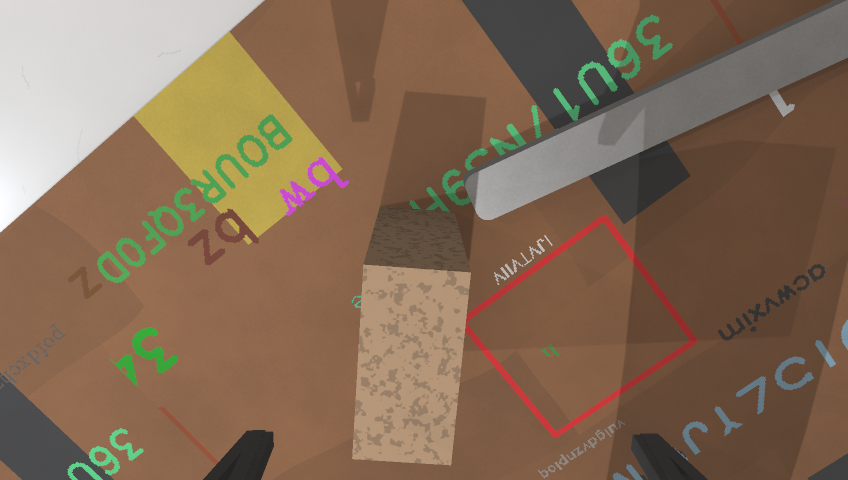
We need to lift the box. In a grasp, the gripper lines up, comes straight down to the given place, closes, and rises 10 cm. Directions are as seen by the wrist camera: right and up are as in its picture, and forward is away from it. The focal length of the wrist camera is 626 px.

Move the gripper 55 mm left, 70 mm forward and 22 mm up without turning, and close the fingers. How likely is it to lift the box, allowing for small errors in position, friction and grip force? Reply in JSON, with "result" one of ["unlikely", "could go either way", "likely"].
{"result": "unlikely"}
